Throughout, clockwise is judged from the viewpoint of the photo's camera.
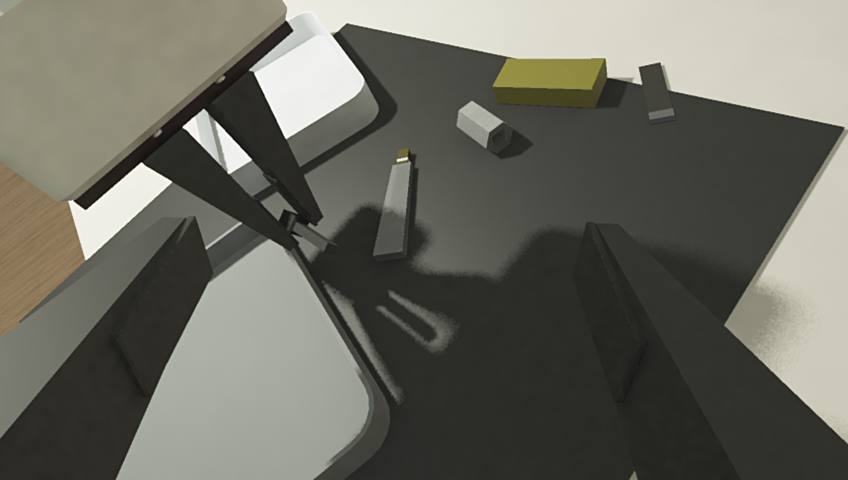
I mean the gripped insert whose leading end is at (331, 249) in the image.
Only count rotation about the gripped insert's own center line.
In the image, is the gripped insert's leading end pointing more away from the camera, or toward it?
Toward
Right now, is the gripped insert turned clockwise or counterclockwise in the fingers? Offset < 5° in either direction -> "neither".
Counterclockwise
